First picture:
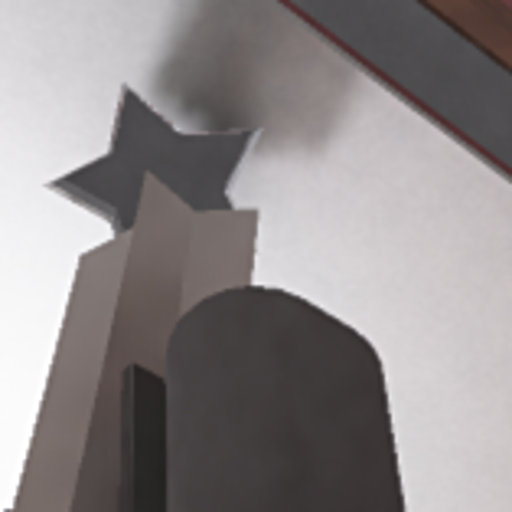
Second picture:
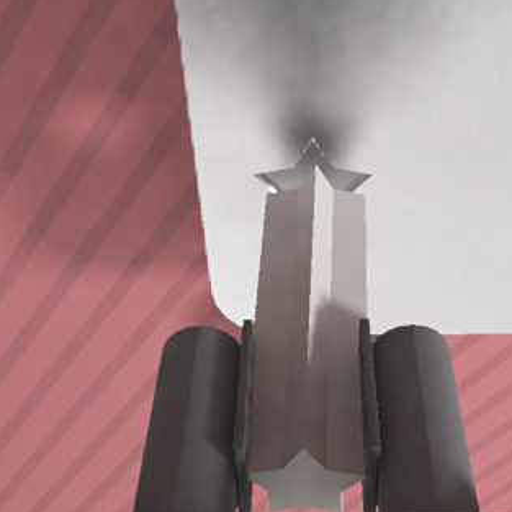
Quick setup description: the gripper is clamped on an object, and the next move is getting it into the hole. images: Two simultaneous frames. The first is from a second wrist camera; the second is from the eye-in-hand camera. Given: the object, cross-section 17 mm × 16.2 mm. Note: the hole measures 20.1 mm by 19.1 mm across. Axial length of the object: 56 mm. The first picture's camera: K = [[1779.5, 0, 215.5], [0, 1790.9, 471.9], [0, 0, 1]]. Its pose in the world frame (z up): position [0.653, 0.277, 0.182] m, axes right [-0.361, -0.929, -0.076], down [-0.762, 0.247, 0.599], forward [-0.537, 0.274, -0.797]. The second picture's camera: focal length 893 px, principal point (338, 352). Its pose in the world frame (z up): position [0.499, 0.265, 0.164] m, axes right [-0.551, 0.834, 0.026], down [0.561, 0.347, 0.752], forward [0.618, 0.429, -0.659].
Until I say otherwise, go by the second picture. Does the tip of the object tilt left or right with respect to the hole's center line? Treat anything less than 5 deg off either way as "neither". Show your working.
Tip at (316, 206)
50 mm back along its center line: (306, 446)
If it were straight, that would be at (319, 443)
The difference has a component of 13.5 px left
At about 7.29 px/mm, that's 13.5 / 7.29 = 1.9 mm
Its tail end leans asin(1.9 / 50) = 2° that way, so its tip points right
Answer: neither
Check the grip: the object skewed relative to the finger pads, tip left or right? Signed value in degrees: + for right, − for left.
2
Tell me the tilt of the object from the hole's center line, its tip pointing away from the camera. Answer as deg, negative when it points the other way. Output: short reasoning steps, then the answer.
Tip at (316, 206)
50 mm back along its center line: (306, 446)
If it were straight, that would be at (319, 443)
The difference has a component of 2.9 px farther from the camera
At about 4.26 px/mm, that's 2.9 / 4.26 = 0.7 mm
Its tail end leans asin(0.7 / 50) = 1° that way, so its tip points closer to the camera
Answer: -1
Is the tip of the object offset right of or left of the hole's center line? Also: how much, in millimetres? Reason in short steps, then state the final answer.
Tip at (316, 206), hole at (312, 190)
Gap along the axis ≈ 8.3 mm
Pushed straight in, it lands at (315, 176)
Its miss has a component of 2.9 px right
Scale that way ≈ 5.52 px/mm
Offset = 2.9 / 5.52 = 0.5 mm
Answer: right, 0.5 mm
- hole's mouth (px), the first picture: (162, 190)
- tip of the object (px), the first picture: (178, 258)
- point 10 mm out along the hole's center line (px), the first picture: (151, 244)
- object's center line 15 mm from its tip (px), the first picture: (163, 343)
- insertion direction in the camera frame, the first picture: [0.08, -0.60, 0.80]
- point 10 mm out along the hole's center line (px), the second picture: (313, 226)
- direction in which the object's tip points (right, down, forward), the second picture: [0.01, -0.76, 0.65]
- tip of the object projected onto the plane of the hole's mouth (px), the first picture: (186, 213)
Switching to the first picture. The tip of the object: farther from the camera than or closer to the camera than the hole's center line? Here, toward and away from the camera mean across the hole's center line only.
farther
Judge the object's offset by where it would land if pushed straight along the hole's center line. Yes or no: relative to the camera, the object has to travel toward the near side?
Yes
